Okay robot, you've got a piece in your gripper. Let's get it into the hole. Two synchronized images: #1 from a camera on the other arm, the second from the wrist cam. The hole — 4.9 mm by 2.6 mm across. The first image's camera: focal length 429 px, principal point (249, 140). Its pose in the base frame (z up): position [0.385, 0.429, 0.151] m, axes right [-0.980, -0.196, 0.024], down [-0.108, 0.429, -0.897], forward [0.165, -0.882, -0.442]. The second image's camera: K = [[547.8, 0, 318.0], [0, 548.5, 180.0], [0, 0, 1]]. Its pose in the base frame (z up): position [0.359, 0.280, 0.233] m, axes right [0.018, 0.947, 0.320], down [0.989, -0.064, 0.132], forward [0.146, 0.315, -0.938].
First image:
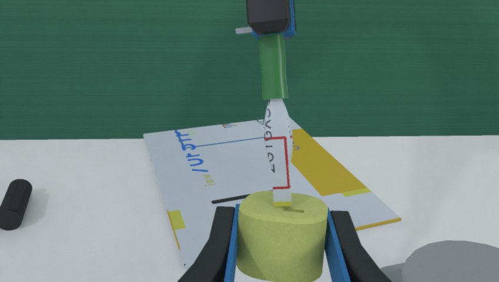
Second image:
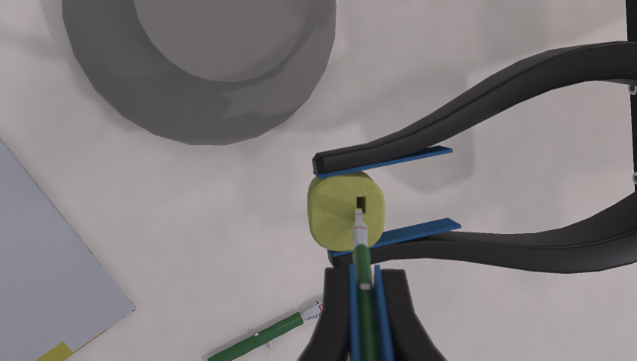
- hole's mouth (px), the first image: (293, 209)
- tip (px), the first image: (283, 205)
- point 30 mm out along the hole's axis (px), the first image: (302, 87)
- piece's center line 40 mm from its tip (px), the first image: (271, 43)
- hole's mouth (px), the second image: (360, 205)
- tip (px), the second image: (358, 215)
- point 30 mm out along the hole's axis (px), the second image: (377, 232)
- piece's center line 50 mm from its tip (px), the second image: (365, 307)
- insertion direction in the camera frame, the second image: [-0.05, -0.17, 0.98]
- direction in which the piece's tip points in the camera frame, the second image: [0.04, -0.31, 0.95]
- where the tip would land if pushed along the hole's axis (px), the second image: (358, 214)
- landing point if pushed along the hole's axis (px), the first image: (282, 207)
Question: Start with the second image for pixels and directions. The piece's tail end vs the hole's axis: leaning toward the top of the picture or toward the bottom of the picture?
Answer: down
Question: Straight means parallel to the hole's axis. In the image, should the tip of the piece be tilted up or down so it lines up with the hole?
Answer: down
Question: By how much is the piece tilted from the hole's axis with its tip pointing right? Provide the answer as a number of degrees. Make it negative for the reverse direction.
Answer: 5
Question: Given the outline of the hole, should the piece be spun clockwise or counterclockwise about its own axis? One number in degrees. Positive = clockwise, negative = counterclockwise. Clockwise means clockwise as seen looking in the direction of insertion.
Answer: 1
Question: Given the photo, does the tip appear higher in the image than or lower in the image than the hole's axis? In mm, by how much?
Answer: lower, 2.8 mm
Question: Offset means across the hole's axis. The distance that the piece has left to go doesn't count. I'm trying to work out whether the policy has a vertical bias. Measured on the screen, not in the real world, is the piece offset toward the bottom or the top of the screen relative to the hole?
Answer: Bottom
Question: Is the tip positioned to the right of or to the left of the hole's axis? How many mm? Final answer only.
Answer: left, 0.8 mm
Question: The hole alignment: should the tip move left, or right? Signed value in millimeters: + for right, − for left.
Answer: 0.8
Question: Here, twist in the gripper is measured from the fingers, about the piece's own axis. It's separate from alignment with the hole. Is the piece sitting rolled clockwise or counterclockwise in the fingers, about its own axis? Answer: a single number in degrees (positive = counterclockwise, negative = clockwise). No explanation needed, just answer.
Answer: 1
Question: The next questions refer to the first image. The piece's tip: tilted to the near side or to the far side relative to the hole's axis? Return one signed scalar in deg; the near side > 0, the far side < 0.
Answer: 6
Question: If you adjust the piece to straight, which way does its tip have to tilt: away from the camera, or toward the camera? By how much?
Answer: Away from the camera, 6 degrees
